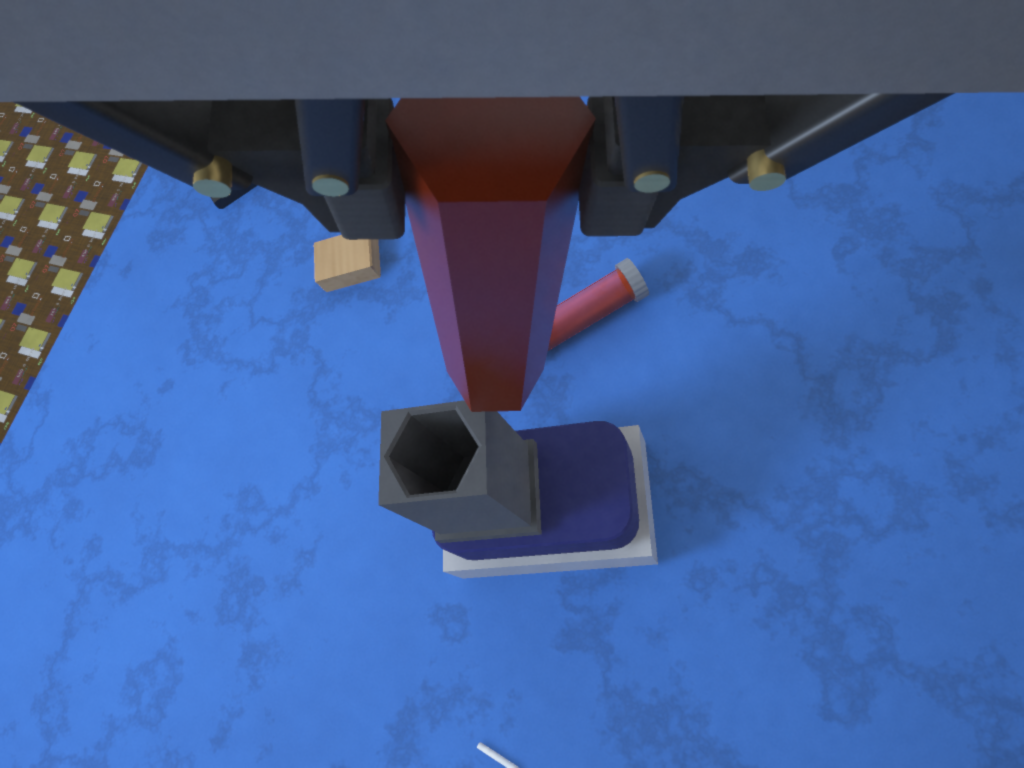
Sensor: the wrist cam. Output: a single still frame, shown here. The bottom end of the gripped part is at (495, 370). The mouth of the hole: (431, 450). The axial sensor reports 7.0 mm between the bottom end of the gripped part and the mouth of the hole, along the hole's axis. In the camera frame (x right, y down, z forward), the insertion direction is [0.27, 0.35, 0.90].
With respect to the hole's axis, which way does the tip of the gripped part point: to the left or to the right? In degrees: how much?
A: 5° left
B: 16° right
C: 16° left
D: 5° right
C

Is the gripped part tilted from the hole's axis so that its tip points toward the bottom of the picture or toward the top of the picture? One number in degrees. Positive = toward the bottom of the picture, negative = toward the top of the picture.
-6

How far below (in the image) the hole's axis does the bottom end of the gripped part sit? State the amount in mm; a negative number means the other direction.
-20.4

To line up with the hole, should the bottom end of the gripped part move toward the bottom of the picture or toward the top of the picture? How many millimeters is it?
Down, 20.4 mm

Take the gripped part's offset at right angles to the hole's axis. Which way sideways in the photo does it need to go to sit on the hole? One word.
left

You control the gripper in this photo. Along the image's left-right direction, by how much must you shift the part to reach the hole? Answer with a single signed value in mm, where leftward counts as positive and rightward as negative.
+21.4 mm

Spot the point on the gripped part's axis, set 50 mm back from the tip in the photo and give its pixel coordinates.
(494, 308)

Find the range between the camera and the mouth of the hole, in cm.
22.2 cm

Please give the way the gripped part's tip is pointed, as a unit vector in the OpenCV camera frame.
[-0.02, 0.26, 0.97]

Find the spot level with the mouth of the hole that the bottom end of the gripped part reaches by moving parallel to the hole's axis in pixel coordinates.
(502, 379)
